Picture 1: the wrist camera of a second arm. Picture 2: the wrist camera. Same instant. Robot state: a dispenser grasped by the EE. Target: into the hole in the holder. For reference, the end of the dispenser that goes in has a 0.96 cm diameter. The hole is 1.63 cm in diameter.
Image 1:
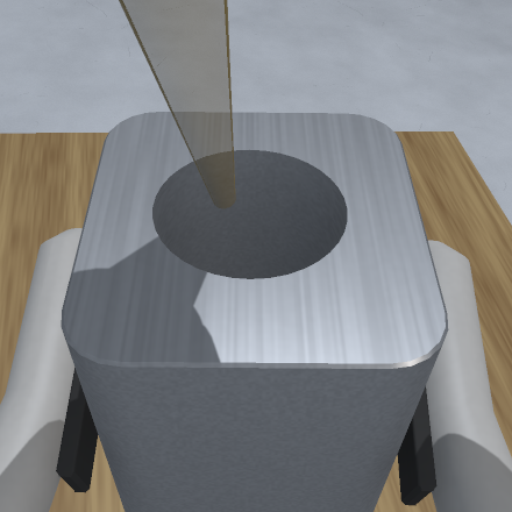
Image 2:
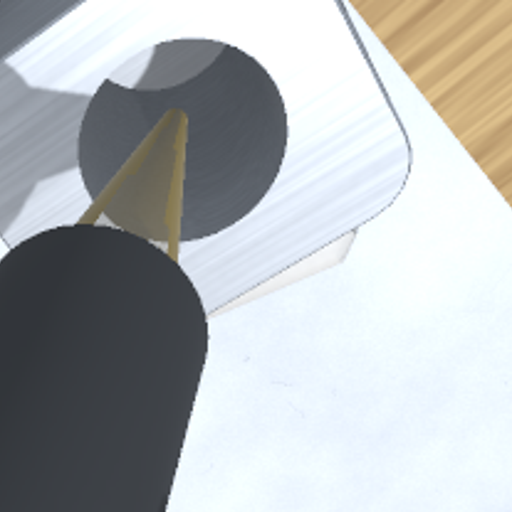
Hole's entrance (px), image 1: (250, 208)
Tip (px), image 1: (224, 199)
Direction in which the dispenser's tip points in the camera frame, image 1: [0.13, 0.49, 0.86]
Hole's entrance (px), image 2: (181, 145)
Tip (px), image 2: (175, 120)
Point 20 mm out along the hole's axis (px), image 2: (205, 268)
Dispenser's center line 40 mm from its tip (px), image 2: (68, 391)
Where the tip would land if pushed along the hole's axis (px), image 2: (174, 118)
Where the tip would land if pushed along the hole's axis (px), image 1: (224, 203)
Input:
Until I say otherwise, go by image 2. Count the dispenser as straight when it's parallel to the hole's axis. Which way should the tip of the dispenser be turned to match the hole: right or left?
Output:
Left
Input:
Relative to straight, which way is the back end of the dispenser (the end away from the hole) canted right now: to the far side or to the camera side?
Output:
Camera side
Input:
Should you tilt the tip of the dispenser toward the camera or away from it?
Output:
toward
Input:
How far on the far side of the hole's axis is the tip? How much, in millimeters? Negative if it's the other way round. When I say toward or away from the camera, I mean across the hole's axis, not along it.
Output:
-2.2
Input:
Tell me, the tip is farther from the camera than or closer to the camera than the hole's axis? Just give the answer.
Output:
Closer
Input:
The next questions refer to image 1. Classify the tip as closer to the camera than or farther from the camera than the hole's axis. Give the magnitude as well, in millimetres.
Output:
Farther, 0.6 mm
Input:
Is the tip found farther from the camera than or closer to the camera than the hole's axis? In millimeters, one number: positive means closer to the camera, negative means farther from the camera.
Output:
-0.6
